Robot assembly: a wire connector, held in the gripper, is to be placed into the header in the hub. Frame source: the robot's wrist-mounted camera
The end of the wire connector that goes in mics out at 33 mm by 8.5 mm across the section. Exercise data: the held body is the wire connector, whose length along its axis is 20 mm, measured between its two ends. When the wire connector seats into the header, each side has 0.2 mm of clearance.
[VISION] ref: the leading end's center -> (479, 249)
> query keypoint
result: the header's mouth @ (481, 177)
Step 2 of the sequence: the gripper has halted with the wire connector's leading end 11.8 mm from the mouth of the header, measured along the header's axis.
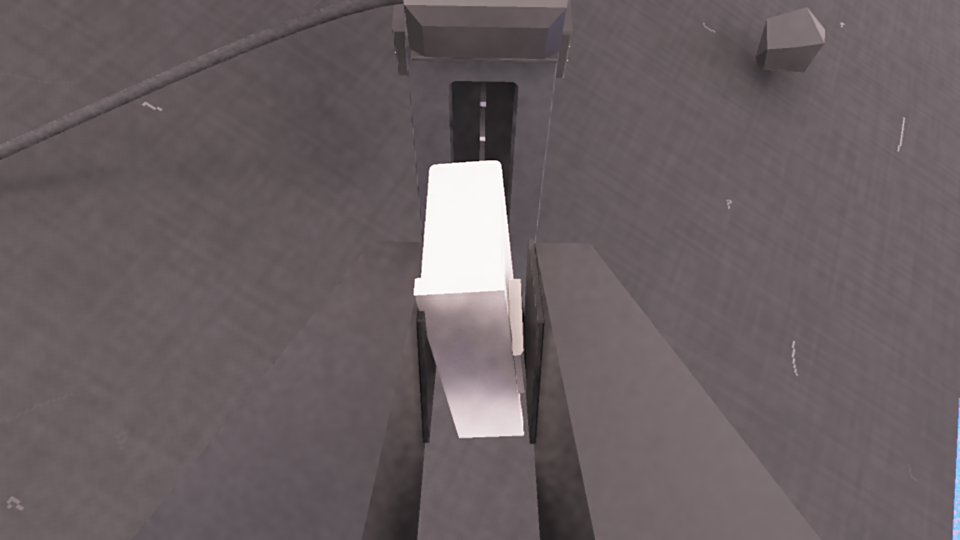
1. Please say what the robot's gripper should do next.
Roll the wire connector 7° clockwise, as seen from its tail end. Move the wire connector 2.3 mm closer to the camera. Then push it straight in.

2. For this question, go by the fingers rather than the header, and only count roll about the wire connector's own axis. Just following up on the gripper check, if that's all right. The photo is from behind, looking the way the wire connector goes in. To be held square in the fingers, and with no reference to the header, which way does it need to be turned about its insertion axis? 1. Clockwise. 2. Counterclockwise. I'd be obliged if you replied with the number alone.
1

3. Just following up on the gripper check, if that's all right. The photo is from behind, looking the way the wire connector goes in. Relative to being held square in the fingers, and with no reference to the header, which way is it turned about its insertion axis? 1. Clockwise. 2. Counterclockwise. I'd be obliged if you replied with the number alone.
2

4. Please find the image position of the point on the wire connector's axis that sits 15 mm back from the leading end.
(478, 343)

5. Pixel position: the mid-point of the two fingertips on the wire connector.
(480, 297)

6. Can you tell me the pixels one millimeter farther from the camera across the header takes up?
5.0

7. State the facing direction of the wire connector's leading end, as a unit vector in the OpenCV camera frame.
[0.00, -0.79, 0.62]

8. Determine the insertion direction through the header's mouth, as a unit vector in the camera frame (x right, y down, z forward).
[0.00, -0.79, 0.62]

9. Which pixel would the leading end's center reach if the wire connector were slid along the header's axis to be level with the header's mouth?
(479, 188)
